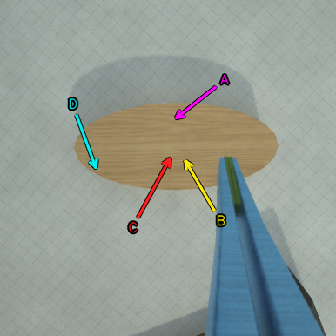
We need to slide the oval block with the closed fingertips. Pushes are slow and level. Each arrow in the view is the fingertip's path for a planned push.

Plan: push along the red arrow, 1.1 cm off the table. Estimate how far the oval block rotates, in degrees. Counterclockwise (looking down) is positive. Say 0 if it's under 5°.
0
